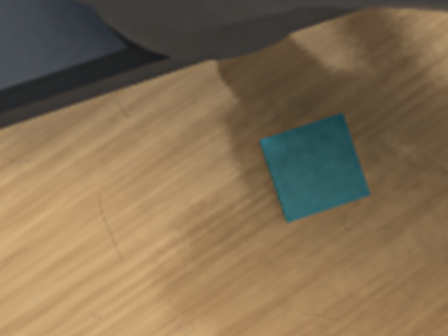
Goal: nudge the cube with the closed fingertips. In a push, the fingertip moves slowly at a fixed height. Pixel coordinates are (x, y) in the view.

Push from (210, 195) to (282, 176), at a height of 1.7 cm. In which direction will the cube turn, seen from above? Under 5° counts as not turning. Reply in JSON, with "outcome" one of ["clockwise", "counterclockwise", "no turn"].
{"outcome": "no turn"}
